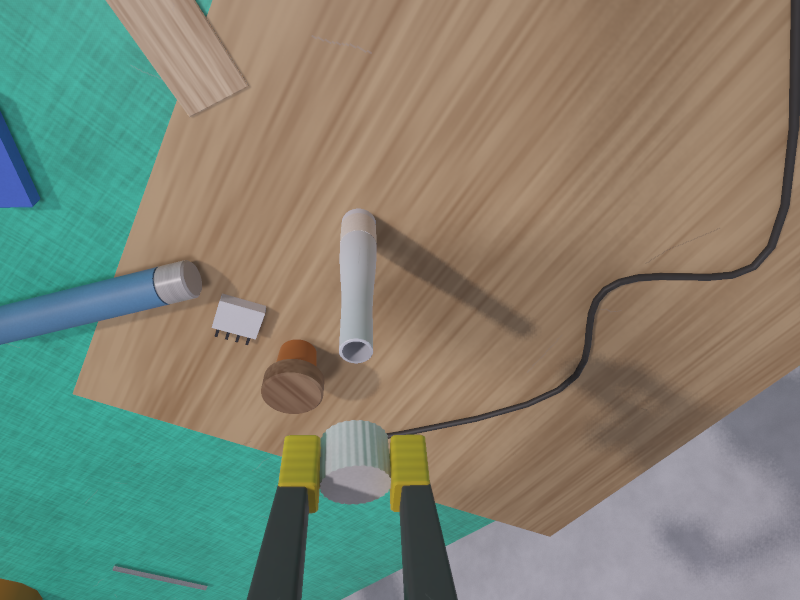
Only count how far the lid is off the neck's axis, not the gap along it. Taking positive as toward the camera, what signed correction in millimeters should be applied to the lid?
-2.2 mm

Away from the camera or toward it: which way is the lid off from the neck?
toward

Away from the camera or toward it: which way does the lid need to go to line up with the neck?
away

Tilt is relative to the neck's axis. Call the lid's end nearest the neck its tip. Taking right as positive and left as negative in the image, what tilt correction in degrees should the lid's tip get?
3°
